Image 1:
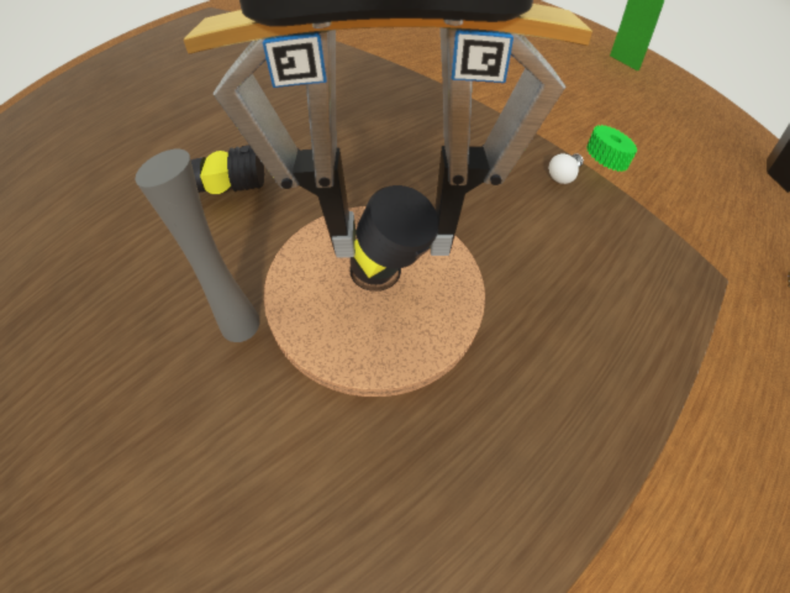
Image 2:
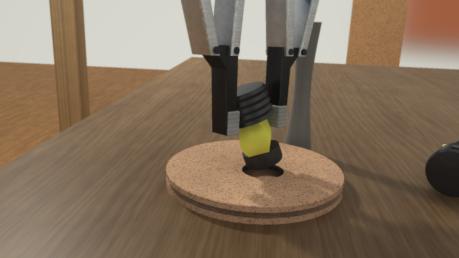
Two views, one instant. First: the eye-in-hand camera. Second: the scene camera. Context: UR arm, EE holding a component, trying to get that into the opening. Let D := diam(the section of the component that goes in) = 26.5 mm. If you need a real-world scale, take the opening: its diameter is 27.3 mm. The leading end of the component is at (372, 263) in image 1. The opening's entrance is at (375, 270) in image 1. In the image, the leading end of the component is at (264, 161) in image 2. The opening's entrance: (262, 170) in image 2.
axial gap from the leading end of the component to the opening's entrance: 6.0 mm
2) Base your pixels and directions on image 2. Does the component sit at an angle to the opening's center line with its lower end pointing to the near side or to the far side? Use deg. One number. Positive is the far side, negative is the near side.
3
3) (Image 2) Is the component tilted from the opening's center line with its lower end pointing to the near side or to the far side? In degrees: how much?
3° to the far side
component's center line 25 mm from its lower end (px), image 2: (253, 129)
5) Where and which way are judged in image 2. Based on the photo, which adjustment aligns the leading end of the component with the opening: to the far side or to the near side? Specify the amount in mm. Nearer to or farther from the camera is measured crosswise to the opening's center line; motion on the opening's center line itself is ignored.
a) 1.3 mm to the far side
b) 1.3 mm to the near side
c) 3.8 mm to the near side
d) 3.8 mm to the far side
b
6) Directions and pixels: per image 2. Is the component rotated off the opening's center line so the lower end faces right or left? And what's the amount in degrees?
21° right
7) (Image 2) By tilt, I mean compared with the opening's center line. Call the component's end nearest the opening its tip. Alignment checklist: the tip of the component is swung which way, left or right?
right
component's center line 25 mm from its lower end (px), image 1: (385, 243)
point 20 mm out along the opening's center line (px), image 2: (264, 143)
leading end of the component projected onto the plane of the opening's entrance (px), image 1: (372, 270)
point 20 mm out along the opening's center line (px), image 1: (375, 246)
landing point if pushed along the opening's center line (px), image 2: (264, 169)
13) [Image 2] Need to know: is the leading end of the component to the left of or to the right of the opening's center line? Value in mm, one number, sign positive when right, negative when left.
1.0
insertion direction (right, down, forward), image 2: [-0.03, 0.96, 0.28]
